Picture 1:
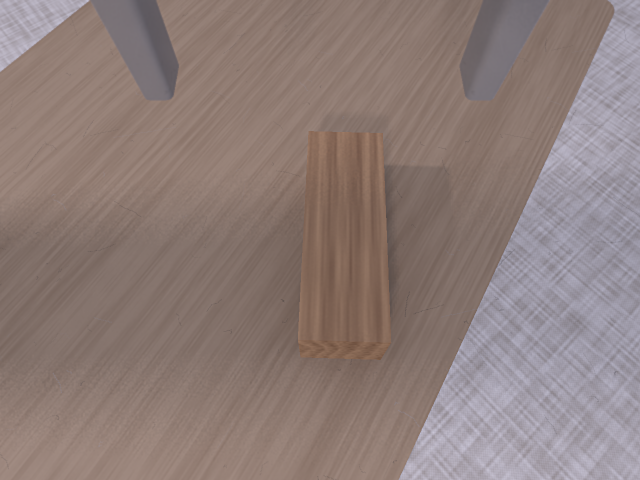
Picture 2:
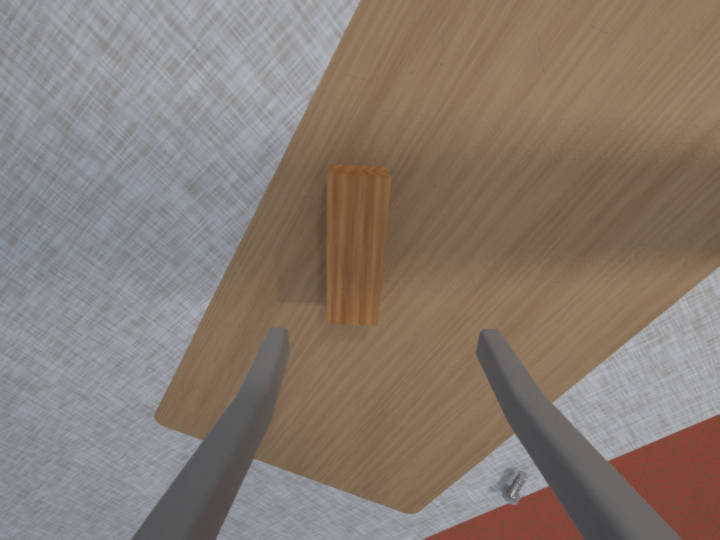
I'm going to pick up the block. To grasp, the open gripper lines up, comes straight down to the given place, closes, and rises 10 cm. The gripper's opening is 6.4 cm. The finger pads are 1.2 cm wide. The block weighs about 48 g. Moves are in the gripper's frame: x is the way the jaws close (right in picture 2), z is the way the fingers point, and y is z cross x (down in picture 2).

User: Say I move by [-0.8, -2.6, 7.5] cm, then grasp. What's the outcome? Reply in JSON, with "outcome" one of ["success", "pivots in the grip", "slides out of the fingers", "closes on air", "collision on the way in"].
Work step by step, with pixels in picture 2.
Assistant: Open fingertips: [295, 204] and [422, 206]
Their height above the table: 3.1 cm
Way in: clear.
Between the pads: nothing. They close 0.2 cm short of it.
Answer: {"outcome": "closes on air"}

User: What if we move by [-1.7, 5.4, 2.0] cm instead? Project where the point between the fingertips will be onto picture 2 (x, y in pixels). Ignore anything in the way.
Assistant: [339, 406]

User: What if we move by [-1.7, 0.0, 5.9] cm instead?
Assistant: [340, 265]
